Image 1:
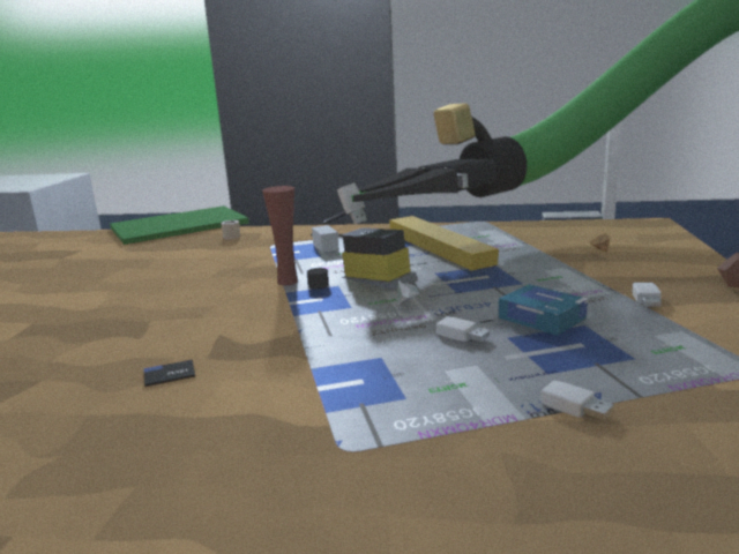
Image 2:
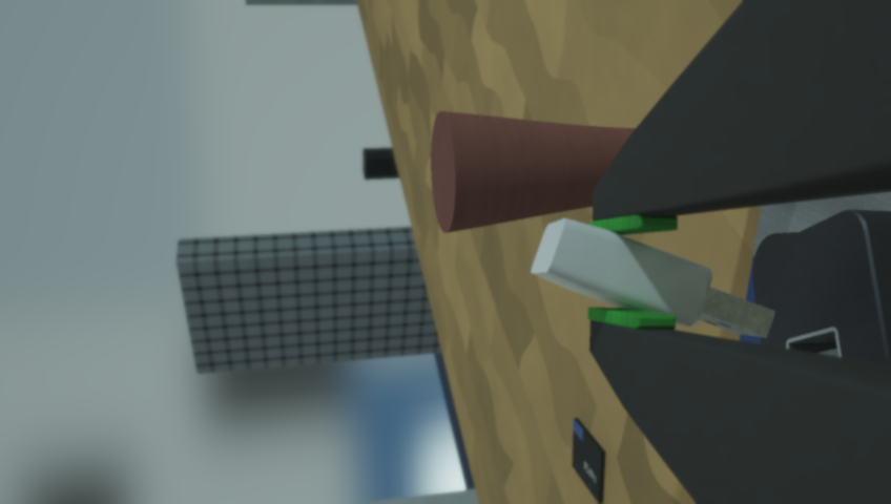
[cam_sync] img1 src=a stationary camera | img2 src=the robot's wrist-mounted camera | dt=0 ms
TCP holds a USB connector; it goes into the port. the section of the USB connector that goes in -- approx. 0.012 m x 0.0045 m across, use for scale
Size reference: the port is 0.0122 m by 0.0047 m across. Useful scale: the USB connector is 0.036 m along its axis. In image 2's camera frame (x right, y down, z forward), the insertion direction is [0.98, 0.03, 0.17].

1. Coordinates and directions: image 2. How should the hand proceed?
Tilt the USB connector's rear end 19° down in the image and 5° towards the camera, pivoting on its tip. Twist it 15° counterclockwise, as seen from its rear end. Shift the USB connector 4.5 mm down in the image and 1.2 mm towards the camera. Then slide it straight in.
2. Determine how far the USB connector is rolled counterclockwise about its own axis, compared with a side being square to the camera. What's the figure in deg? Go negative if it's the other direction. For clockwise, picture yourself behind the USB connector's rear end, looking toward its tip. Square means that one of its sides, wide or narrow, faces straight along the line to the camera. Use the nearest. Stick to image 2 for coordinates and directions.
6
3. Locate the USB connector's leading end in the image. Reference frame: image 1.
x=361, y=222
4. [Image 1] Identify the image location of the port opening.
x=366, y=232
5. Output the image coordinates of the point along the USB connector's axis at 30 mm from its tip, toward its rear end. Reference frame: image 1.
x=348, y=192
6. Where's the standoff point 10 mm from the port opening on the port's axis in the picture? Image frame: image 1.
x=364, y=221
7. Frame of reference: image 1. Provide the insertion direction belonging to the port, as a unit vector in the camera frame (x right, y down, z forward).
[0.12, 0.96, 0.27]
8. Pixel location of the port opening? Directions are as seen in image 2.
x=812, y=351
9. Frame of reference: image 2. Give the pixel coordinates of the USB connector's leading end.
x=754, y=322
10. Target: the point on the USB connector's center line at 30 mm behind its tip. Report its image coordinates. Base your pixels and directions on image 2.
x=581, y=259
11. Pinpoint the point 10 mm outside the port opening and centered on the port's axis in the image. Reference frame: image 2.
x=755, y=351
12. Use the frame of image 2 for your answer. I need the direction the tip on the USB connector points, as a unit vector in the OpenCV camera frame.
[0.94, 0.34, 0.05]
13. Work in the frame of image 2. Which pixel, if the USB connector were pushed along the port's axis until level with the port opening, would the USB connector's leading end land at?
x=807, y=323
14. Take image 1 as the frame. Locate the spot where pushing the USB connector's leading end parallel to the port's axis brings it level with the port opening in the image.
x=362, y=232
